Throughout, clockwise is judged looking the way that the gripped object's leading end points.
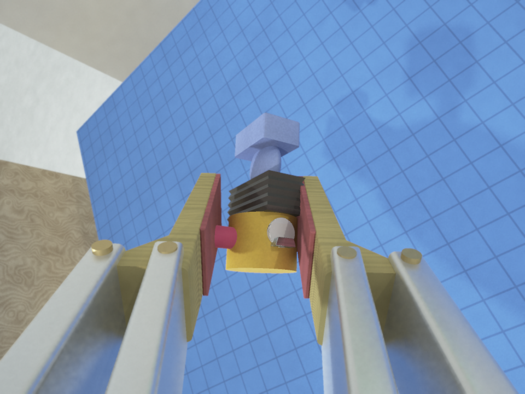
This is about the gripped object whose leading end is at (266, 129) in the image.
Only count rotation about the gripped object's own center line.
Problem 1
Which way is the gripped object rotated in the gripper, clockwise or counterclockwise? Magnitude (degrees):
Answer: Clockwise, 28°
